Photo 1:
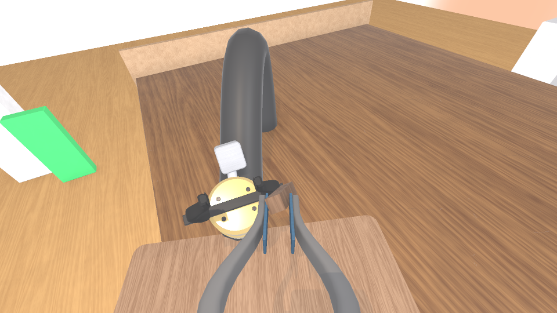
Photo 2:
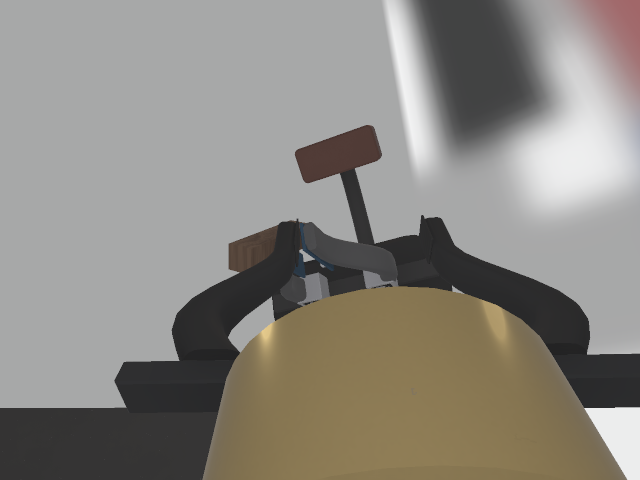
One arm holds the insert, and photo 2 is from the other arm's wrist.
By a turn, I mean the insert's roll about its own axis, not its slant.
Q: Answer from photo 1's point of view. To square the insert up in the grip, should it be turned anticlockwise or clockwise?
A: Clockwise

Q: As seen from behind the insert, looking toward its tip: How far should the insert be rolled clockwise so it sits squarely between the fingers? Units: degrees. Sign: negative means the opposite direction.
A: 23

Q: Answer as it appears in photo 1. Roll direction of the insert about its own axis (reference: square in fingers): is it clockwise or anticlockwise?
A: Anticlockwise
